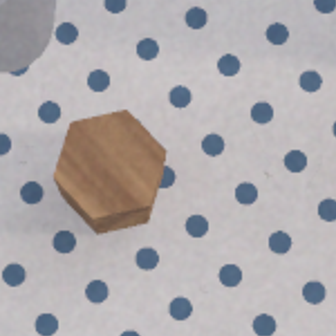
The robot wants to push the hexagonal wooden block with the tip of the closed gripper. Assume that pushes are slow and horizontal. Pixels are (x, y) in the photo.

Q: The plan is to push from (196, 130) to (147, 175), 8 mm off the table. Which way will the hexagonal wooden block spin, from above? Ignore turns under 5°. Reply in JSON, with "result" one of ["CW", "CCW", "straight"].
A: {"result": "CW"}
